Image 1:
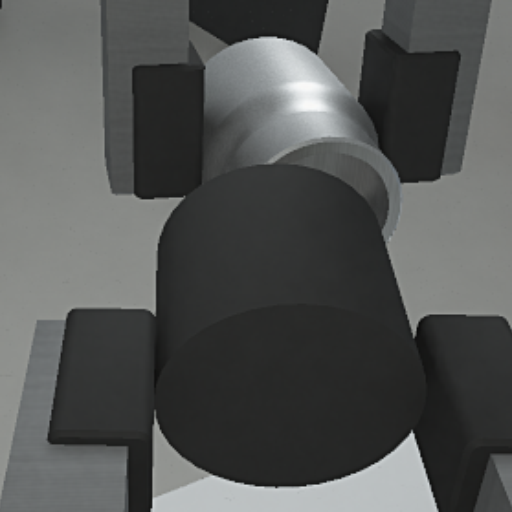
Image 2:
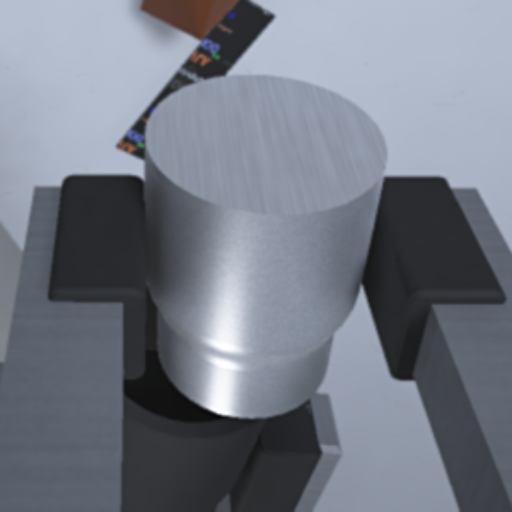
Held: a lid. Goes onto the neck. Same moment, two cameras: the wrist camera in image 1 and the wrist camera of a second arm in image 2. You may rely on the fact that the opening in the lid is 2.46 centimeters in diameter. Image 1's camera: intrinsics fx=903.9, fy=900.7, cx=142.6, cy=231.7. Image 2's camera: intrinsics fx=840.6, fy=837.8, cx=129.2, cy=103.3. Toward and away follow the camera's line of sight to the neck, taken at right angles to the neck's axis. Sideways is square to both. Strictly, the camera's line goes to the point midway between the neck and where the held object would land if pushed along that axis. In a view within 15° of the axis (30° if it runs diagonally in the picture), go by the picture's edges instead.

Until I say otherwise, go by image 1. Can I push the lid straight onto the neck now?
Not yet. Tilt the lid's rear end 11 deg to the right and 3 deg toward the viewer, pivoting on its leading end. Move the lid 8 mm to the right. Then slide it straight on.
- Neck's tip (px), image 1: [320, 216]
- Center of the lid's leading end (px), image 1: [268, 255]
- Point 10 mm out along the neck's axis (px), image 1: [344, 255]
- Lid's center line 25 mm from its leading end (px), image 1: [288, 399]
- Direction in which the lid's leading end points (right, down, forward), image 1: [0.03, -0.61, 0.79]
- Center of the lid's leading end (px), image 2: [183, 340]
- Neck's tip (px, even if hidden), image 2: [241, 347]
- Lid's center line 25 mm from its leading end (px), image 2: [154, 428]
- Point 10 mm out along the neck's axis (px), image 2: [236, 395]
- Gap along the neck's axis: 3 mm
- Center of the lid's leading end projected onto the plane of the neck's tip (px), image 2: [184, 325]
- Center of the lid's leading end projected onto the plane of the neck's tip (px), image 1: [263, 244]
